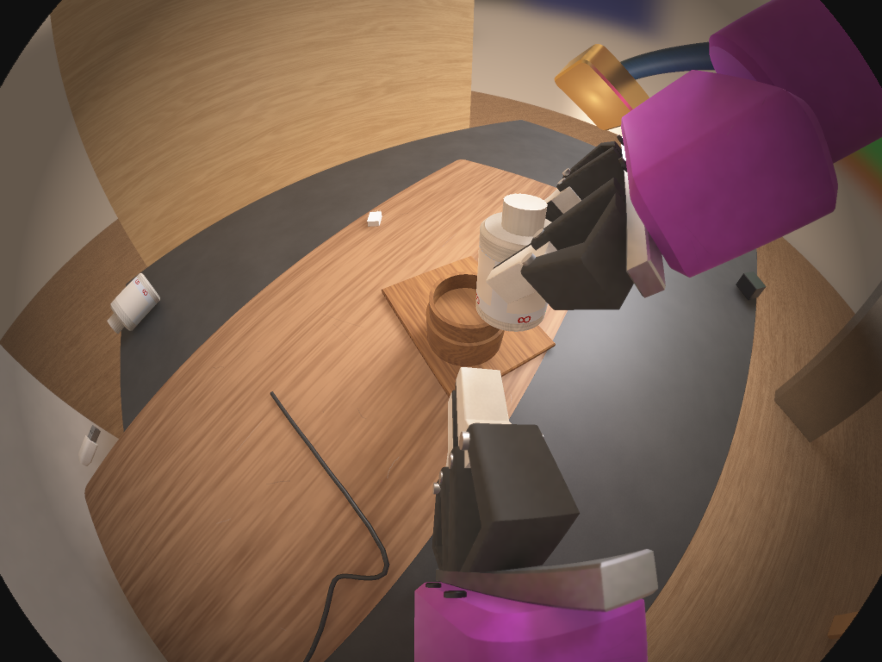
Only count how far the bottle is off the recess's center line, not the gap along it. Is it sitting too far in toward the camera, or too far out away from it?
Too far in toward the camera
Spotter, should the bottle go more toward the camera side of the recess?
No
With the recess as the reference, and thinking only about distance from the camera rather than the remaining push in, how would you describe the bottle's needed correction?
Further from the camera
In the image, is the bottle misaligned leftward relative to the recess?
No
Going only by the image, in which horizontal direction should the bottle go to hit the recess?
Leftward
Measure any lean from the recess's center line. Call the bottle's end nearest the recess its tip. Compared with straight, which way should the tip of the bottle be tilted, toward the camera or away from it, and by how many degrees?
Away from the camera, 6.1°
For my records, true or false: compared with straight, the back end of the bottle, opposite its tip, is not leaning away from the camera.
False
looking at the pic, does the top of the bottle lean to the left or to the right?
left
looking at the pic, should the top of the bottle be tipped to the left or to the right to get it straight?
right
